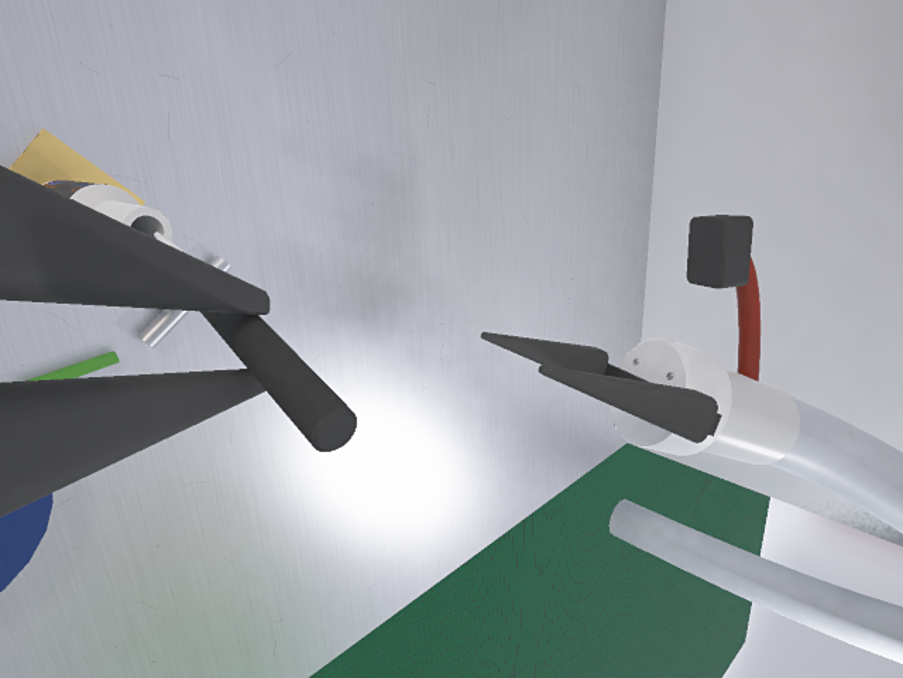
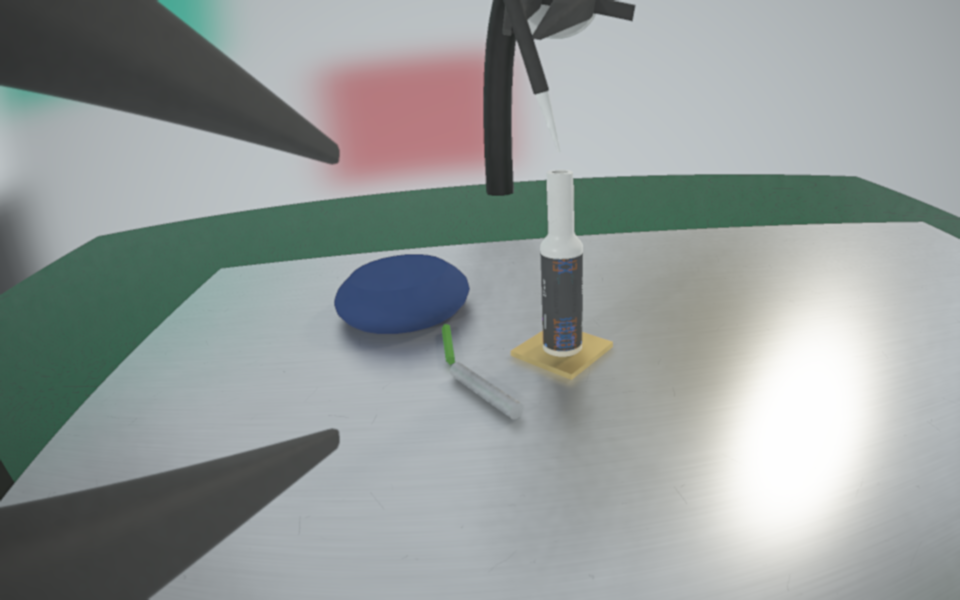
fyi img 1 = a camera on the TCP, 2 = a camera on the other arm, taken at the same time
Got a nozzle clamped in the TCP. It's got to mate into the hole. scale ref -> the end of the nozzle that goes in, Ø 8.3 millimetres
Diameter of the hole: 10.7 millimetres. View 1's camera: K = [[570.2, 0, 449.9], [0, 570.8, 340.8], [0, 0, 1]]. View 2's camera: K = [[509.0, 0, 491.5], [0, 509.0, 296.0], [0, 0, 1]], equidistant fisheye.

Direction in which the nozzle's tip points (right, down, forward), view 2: [0.29, 0.90, 0.33]
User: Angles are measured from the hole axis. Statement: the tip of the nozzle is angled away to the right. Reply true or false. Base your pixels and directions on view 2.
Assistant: true
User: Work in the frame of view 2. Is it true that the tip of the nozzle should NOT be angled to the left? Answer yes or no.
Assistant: no
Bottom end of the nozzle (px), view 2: [559, 152]
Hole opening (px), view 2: [559, 171]
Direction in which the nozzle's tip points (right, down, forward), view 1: [-0.63, -0.45, 0.64]
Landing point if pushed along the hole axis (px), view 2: [559, 171]
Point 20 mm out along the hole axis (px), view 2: [558, 140]
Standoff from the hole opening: 12 mm
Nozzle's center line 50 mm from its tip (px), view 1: [212, 295]
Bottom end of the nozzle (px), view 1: [156, 234]
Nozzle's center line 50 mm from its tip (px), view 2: [536, 74]
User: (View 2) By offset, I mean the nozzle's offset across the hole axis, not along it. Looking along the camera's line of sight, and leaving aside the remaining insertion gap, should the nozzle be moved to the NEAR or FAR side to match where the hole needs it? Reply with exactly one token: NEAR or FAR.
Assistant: NEAR
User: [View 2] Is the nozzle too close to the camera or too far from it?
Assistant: Too far
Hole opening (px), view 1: [147, 231]
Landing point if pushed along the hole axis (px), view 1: [144, 231]
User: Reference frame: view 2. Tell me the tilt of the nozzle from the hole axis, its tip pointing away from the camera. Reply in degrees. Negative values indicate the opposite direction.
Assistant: -2
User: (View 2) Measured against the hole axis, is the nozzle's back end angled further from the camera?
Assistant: Yes
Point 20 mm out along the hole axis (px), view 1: [168, 237]
